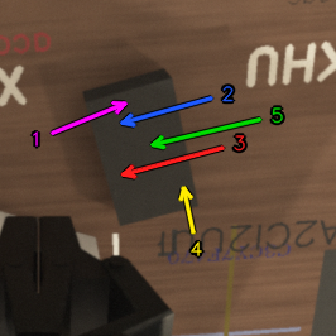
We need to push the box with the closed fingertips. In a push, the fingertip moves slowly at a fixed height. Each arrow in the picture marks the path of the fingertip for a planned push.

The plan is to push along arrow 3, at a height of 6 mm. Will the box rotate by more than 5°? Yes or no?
Yes
